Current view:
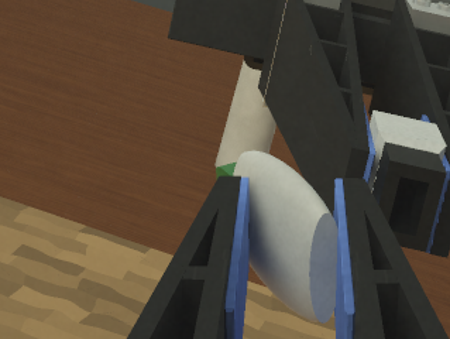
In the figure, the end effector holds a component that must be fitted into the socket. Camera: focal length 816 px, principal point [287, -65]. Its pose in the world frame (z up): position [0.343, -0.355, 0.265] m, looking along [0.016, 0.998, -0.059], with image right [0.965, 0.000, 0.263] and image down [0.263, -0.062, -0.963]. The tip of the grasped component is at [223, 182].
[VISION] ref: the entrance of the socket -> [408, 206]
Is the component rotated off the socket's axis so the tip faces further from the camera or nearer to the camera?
nearer
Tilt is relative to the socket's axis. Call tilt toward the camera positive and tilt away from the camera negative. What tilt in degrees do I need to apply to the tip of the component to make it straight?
-5°
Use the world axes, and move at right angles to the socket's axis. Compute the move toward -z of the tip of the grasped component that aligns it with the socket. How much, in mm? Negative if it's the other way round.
-3.3
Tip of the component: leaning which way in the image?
Left
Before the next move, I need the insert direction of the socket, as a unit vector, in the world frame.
[0.00, 1.00, 0.06]
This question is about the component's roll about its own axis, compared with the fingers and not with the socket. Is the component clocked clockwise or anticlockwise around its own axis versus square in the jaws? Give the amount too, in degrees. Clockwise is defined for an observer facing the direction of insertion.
anticlockwise, 2°
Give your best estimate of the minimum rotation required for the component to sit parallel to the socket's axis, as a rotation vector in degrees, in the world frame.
[6, 2, -33]
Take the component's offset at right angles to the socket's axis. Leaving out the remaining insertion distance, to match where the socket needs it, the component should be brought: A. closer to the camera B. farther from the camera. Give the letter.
B
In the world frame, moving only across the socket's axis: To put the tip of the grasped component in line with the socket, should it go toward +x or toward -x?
+x
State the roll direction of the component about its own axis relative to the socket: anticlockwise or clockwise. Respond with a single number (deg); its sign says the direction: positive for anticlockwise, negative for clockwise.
14
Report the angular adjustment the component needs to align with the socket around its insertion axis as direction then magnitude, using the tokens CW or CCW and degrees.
CW 14
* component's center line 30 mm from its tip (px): [316, 261]
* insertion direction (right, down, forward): [0.02, -0.12, 0.99]
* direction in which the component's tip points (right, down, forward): [-0.54, -0.15, 0.83]
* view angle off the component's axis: 38°
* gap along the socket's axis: 2.8 mm
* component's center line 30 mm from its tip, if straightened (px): [204, 268]
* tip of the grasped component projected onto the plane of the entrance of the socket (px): [225, 175]
